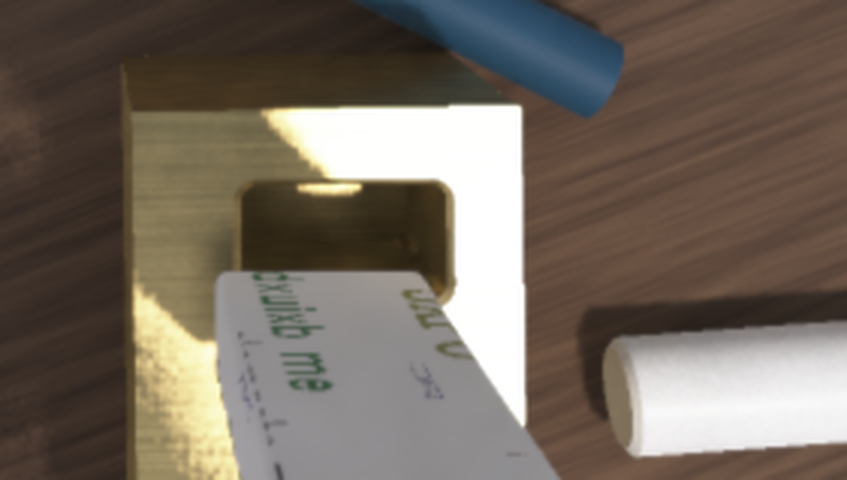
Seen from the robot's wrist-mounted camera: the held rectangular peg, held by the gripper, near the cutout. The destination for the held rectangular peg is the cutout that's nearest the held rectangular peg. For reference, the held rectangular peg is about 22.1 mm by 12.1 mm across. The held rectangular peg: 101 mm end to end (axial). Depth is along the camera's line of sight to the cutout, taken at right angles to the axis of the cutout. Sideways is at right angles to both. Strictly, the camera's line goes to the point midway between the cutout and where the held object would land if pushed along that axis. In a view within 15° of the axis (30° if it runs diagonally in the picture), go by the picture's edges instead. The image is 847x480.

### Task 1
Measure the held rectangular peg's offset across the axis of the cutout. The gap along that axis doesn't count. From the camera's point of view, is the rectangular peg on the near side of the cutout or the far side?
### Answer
The far side.

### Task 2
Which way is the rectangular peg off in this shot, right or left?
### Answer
It's off to the left.

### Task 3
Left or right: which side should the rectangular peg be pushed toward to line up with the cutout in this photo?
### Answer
right

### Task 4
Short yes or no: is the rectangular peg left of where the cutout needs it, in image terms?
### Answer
Yes
